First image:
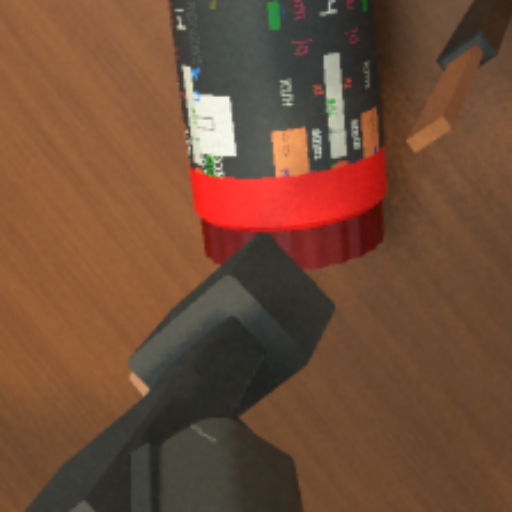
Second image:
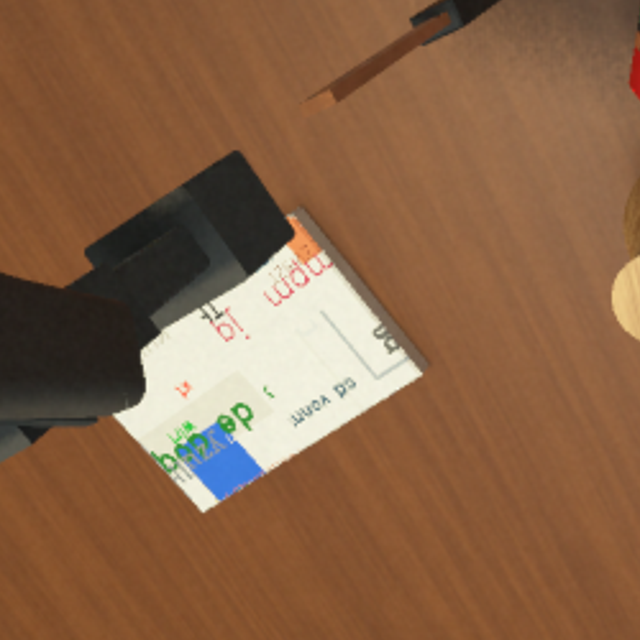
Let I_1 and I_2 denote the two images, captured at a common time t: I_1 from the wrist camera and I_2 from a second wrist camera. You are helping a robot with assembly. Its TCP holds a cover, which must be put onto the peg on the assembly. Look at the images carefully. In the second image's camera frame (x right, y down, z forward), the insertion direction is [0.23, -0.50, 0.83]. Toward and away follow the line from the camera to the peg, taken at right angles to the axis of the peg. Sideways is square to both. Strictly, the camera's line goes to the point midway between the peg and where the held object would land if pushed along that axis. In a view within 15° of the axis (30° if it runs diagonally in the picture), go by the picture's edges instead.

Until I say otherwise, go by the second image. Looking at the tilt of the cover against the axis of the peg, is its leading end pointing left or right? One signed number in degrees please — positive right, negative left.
0
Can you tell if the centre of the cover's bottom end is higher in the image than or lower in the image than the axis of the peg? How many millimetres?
Higher, 2.5 mm
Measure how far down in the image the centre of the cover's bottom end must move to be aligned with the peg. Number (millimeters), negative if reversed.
2.5
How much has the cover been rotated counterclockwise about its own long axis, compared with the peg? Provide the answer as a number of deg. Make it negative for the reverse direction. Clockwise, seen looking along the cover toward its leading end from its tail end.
7
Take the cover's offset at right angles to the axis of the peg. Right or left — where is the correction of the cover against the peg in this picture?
Left
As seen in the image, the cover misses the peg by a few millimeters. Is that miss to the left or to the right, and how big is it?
To the right, 11.8 mm
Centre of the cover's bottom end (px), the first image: [250, 309]
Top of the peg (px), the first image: [428, 134]
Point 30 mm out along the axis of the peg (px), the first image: [399, 195]
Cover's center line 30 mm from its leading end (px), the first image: [149, 456]
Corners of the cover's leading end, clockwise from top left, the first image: [167, 312], [264, 227], [339, 307], [237, 386]
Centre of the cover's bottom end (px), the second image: [220, 222]
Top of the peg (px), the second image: [317, 104]
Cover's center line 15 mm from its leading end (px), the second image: [152, 273]
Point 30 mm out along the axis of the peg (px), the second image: [231, 162]
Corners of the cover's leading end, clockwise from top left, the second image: [142, 209], [239, 146], [299, 234], [202, 291]
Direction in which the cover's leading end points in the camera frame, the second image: [0.23, -0.50, 0.83]
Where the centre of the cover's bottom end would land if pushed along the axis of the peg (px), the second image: [389, 92]
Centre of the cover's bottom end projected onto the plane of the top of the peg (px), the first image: [350, 163]
